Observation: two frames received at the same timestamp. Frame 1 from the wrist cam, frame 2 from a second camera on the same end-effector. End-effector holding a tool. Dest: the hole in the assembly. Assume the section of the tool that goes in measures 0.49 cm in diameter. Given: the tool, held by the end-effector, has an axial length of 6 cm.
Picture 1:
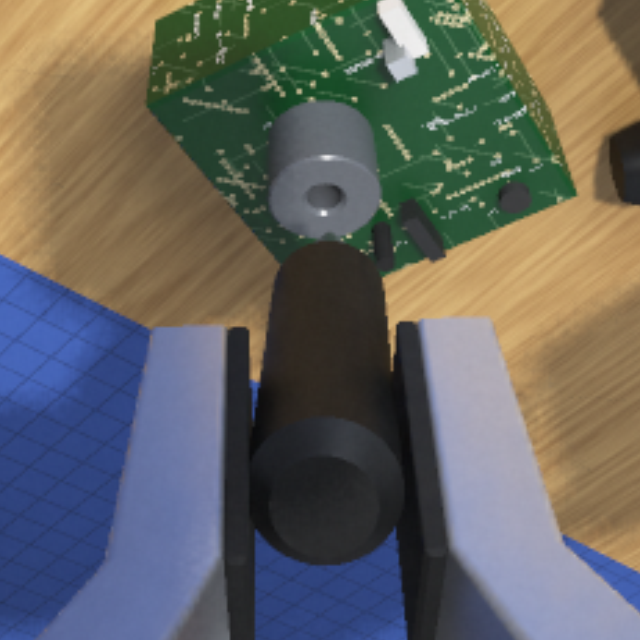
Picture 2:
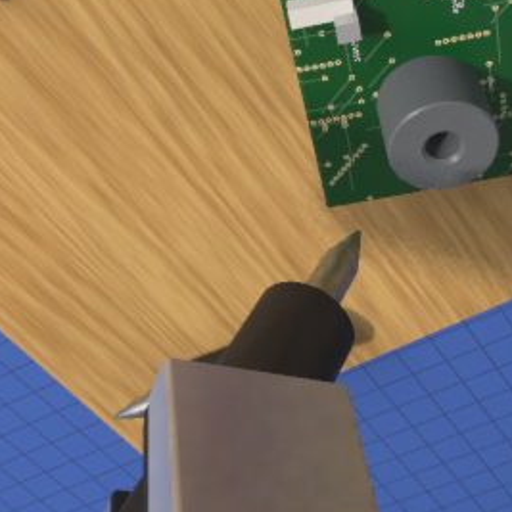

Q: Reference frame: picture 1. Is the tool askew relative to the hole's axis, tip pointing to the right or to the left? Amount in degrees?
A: Right, 2°

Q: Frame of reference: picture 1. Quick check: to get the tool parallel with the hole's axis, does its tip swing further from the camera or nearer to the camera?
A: Nearer

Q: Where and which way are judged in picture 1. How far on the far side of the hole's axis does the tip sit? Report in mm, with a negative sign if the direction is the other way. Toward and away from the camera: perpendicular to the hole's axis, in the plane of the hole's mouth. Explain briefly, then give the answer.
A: Picture 1: tip at (329, 234), hole at (324, 200)
Picture 2: tip at (358, 232), hole at (443, 148)
Let g be the gap along the axis, d the offset away from picture 1's camera, and s the offset to the right in picture 1
s ≈ 0.4 mm
In picture 1 it looks 4.3 mm out along the axis: 0.69 g + 0.72 d = 4.3
In picture 2 it looks -13.7 mm across the axis (right is positive): 0.84 d + 0.55 s = -13.7
Solving: g = 23.5 mm, d = -16.6 mm
Final answer: -16.6
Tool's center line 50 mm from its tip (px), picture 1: (325, 440)
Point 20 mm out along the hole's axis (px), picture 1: (332, 303)
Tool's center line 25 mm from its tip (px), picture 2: (286, 355)
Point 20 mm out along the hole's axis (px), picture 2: (470, 237)
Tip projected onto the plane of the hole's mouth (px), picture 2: (340, 127)
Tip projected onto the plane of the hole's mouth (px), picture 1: (320, 114)

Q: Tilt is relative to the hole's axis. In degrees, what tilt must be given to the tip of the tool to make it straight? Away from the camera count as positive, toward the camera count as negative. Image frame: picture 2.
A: -12°

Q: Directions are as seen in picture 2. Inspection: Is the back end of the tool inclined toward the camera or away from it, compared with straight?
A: The back end is inclined 12° toward the camera.
